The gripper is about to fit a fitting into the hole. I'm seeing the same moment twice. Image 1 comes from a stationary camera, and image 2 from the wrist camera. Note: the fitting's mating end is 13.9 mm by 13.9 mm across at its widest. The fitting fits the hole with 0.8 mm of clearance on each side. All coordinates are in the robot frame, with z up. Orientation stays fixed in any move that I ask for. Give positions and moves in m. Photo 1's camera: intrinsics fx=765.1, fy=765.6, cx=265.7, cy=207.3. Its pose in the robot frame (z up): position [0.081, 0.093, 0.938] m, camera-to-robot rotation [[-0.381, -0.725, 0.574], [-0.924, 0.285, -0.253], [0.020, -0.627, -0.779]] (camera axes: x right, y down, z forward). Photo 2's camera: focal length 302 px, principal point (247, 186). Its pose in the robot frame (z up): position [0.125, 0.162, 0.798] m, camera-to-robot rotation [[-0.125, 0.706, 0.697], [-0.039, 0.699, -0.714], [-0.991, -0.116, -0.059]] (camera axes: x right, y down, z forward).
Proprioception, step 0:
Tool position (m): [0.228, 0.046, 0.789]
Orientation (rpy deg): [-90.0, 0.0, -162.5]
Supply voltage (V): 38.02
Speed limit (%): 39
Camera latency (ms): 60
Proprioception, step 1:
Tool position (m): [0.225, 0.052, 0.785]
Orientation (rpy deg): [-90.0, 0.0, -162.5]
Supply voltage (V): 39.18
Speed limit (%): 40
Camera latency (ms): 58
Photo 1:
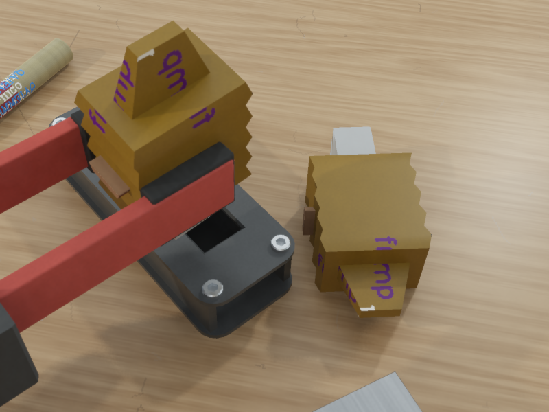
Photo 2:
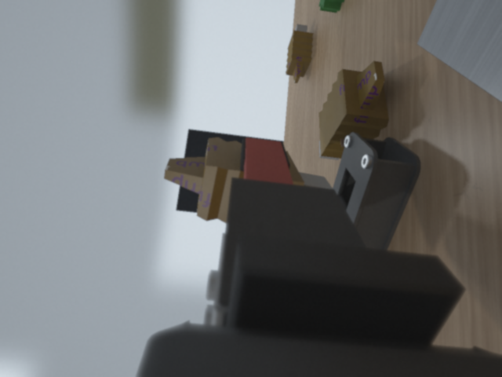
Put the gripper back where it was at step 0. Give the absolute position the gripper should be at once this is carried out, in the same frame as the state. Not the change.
[0.228, 0.046, 0.789]
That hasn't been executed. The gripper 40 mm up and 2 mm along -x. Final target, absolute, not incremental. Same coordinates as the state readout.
[0.223, 0.052, 0.825]
